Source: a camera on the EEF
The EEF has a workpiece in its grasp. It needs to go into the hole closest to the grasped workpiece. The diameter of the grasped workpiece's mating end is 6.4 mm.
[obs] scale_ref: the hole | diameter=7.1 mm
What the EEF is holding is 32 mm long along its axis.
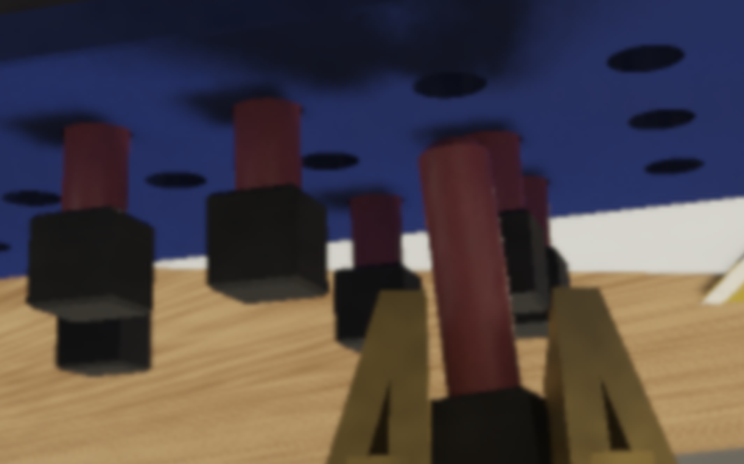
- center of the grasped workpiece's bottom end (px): (451, 144)
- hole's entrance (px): (449, 85)
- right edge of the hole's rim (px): (487, 83)
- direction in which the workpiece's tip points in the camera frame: [-0.12, -0.94, 0.32]
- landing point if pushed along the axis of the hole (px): (447, 71)
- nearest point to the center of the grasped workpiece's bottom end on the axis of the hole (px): (453, 157)
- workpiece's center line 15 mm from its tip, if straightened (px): (461, 311)
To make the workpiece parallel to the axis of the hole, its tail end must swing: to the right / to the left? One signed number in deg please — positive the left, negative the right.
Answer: 4.0
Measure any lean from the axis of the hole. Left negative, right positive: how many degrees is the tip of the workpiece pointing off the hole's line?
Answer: -4.0°
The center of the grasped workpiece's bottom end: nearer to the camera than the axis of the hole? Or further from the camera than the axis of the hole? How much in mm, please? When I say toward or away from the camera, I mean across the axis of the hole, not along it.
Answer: 3.9 mm nearer
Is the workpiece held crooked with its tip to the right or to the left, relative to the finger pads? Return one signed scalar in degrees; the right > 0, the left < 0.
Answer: -5.8
